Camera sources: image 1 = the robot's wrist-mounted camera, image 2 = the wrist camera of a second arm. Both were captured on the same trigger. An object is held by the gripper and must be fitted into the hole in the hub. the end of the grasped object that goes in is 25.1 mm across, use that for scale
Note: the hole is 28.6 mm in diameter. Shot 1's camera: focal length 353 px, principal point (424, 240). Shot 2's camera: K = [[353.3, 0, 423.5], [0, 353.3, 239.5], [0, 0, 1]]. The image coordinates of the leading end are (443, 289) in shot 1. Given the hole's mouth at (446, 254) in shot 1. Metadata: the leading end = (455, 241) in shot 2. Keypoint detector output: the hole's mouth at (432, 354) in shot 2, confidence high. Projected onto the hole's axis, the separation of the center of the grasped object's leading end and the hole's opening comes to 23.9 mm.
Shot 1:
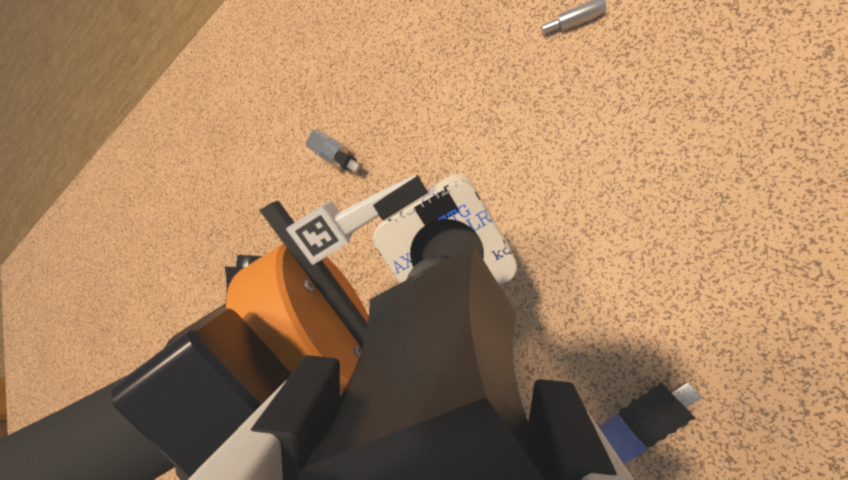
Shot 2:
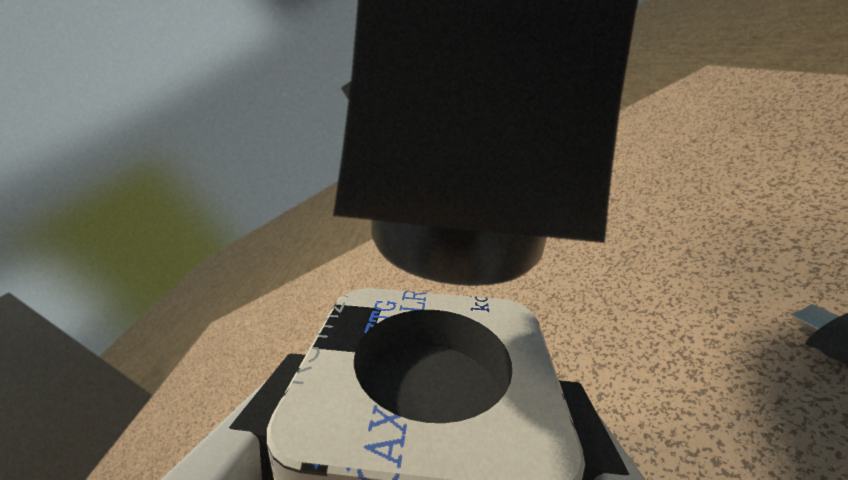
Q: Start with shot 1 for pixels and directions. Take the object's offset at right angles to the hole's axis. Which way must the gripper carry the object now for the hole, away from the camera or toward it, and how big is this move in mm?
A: Toward the camera, 3.0 mm.
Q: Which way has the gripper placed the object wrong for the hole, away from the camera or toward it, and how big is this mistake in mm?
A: Away from the camera, 3.0 mm.
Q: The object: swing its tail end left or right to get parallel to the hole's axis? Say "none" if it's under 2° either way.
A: none
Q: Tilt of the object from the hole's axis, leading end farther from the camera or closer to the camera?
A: closer
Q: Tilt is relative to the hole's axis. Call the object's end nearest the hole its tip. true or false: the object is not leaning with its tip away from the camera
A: true
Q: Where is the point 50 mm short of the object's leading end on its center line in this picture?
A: (430, 417)
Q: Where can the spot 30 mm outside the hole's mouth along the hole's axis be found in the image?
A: (444, 289)
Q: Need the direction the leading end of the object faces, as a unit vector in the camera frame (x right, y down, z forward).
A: [0.10, -0.36, 0.93]
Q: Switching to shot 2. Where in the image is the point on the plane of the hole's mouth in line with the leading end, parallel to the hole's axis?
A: (444, 364)
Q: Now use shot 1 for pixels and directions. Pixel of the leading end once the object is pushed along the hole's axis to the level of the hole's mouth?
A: (445, 261)
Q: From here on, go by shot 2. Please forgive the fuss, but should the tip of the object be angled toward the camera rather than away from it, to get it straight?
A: Yes
